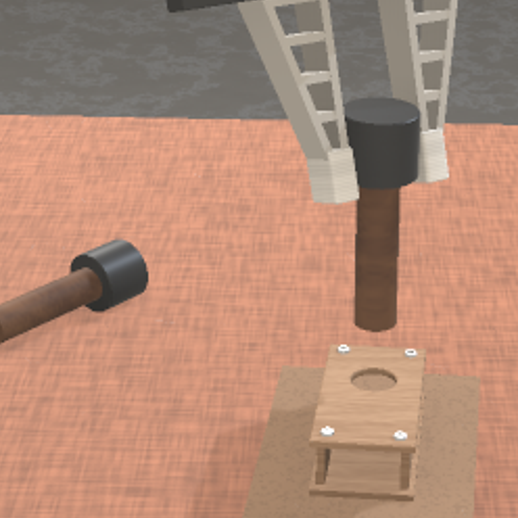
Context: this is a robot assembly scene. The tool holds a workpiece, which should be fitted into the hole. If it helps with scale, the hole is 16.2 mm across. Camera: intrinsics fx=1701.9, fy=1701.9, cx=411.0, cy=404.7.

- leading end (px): (375, 322)
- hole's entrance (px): (373, 379)
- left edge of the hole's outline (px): (350, 378)
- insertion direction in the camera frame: [-0.03, 0.87, 0.50]
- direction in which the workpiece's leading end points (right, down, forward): [-0.03, 0.87, 0.49]
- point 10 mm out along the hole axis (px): (374, 354)
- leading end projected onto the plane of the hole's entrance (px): (373, 379)
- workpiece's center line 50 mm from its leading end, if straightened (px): (378, 187)
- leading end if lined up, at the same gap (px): (375, 322)
